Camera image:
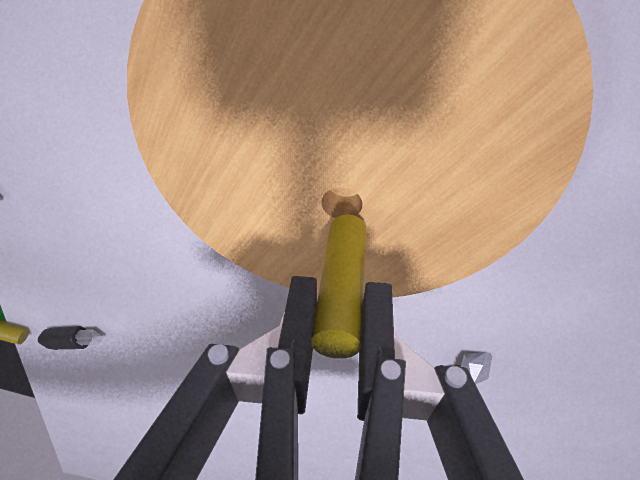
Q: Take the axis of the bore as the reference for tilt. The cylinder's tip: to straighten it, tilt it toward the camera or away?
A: Toward, by 4°.

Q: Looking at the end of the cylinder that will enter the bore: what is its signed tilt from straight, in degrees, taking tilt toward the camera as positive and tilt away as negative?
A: -4°

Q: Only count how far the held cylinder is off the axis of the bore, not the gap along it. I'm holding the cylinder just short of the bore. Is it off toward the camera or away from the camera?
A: It's off away from the camera.

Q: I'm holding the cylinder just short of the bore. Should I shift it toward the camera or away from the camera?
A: I should shift it toward the camera.

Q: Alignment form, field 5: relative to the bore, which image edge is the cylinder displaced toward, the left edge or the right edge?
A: Right edge

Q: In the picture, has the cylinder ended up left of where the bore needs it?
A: No

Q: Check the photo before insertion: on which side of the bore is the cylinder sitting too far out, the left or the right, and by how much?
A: The right, 3.7 mm
